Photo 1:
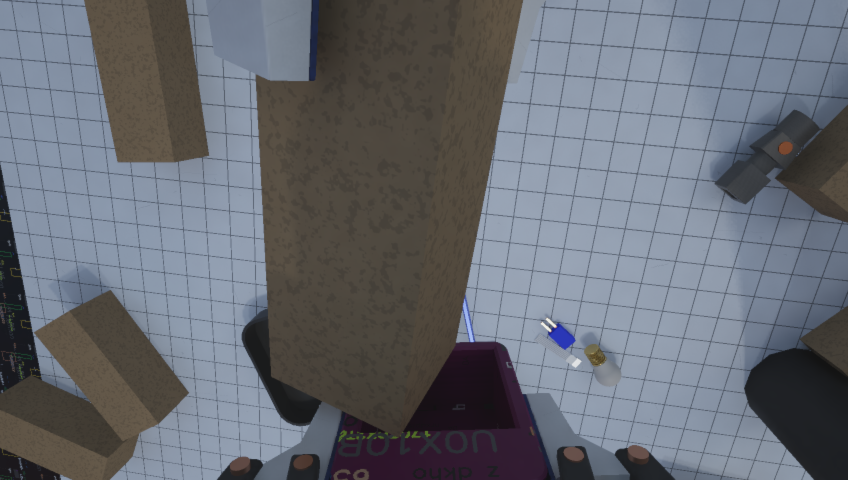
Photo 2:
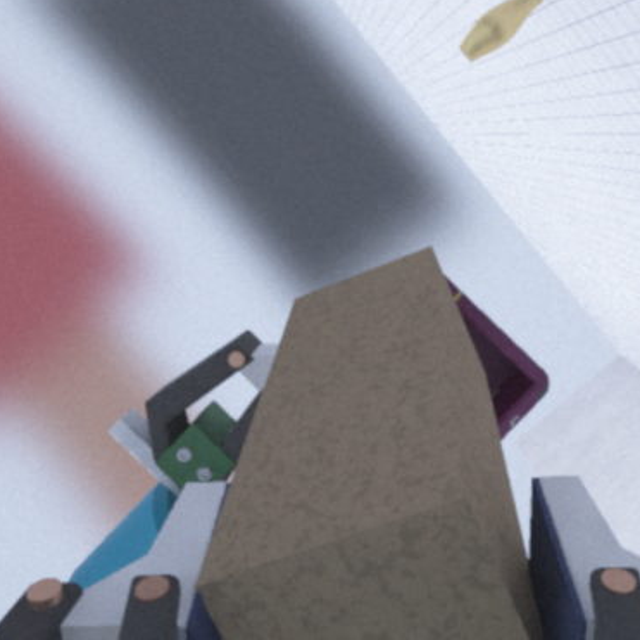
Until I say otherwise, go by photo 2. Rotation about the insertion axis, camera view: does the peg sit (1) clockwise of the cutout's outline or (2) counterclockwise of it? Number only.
1
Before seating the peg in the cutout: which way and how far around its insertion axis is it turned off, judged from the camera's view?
clockwise 24°
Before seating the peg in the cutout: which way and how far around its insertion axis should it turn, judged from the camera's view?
counterclockwise 24°
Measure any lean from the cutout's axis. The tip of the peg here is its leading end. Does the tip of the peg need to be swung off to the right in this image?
No.
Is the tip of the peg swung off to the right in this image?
Yes.
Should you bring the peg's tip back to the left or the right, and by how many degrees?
The left, 2°
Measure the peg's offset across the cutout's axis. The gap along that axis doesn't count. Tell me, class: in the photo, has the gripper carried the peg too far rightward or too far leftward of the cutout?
It has carried it too far leftward.
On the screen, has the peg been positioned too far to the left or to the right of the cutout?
It has been positioned too far to the left.
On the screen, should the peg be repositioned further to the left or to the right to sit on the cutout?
It should be repositioned further to the right.
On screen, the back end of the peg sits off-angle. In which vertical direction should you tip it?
Up
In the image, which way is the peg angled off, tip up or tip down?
Tip up
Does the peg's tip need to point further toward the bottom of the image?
Yes
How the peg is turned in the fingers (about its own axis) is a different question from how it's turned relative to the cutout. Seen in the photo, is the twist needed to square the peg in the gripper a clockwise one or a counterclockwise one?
It's a clockwise twist.
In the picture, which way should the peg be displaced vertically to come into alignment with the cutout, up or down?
Down
